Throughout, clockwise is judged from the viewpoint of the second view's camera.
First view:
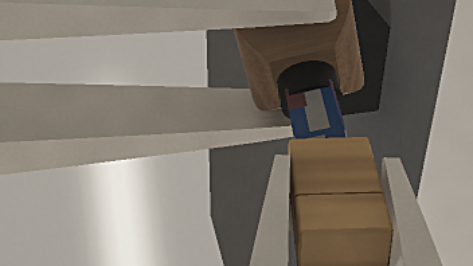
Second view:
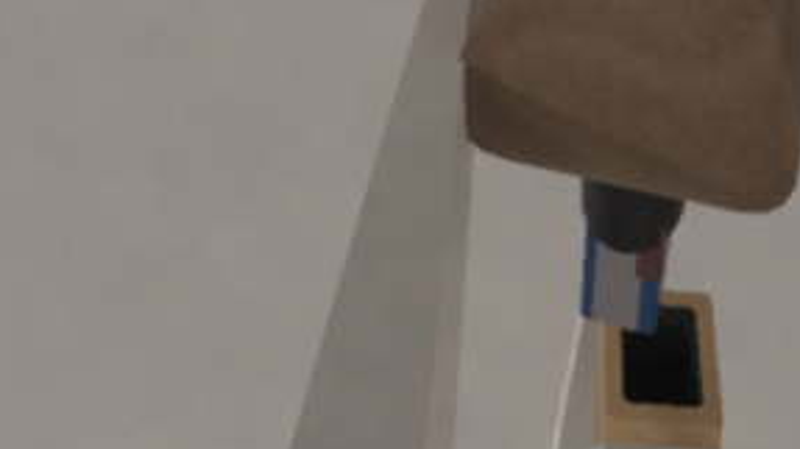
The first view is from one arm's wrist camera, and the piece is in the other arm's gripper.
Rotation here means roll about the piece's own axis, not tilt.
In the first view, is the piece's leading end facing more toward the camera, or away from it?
toward
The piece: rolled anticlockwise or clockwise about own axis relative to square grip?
clockwise
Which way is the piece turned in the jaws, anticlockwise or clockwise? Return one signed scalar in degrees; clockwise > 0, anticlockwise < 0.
+11.5
